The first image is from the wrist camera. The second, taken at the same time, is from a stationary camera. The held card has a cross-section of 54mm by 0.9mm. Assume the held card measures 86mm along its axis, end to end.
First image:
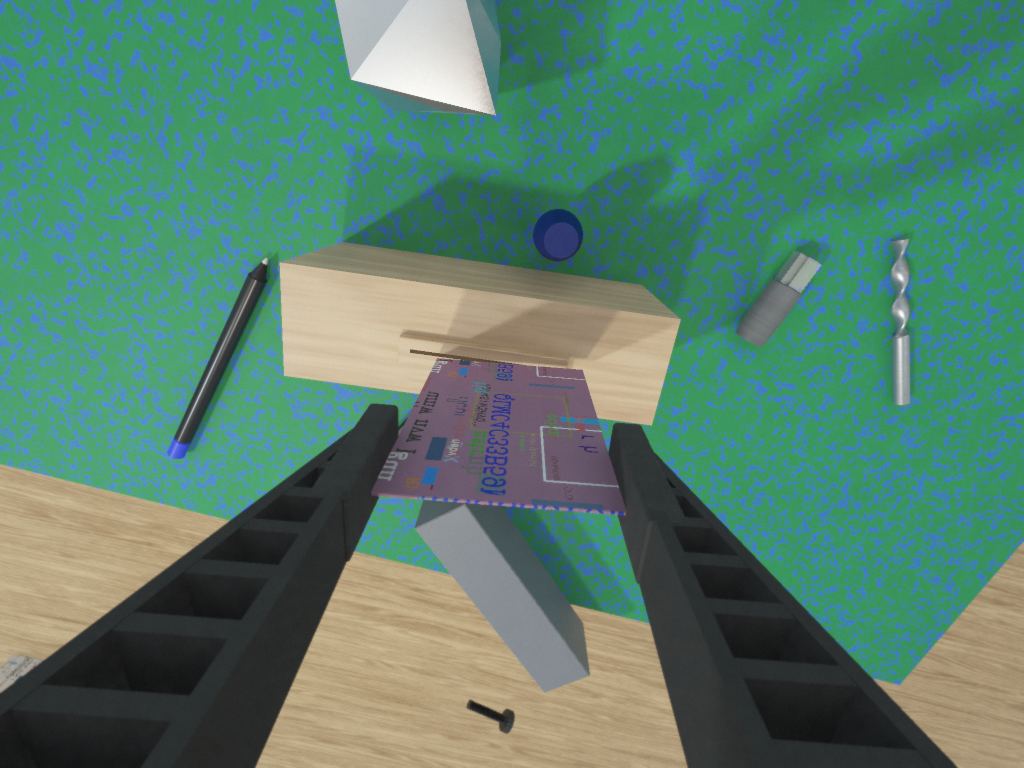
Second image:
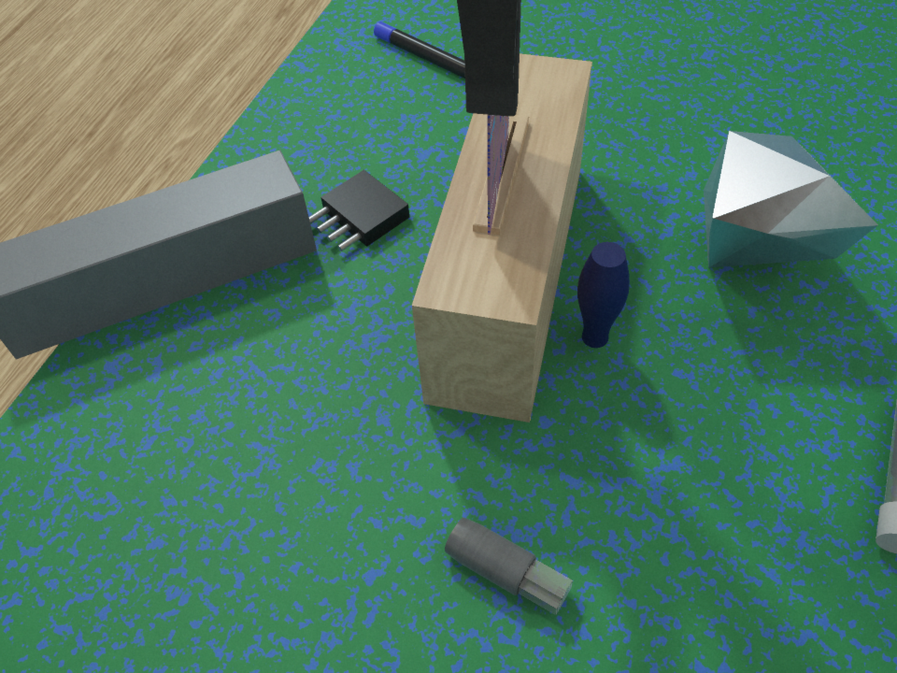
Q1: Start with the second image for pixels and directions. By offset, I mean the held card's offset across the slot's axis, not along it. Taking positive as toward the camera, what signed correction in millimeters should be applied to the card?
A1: -10.3 mm

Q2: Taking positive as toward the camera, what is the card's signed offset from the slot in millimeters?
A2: +10.3 mm

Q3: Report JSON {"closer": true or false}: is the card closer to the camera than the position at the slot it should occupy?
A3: {"closer": true}

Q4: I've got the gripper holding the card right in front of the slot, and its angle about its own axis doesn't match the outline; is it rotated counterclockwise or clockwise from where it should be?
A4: It's rotated 3° counterclockwise from where it should be.

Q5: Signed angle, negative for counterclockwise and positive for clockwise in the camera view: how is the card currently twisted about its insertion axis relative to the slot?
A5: -3°

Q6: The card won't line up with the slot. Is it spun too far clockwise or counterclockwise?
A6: It's spun 3° too far counterclockwise.

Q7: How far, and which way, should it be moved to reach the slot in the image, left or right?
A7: 1.3 mm right

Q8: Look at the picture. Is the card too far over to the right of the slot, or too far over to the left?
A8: left
